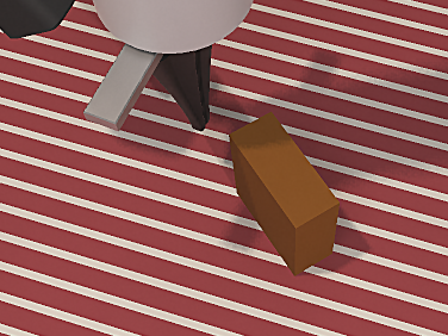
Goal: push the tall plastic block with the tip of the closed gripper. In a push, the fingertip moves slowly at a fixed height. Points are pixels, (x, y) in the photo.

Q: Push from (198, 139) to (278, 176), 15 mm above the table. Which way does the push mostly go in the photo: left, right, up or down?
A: right

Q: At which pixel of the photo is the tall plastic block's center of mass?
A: (283, 197)

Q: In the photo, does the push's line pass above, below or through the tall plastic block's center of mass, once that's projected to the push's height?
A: Above it

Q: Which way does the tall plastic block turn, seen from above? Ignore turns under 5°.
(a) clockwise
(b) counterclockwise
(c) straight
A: a
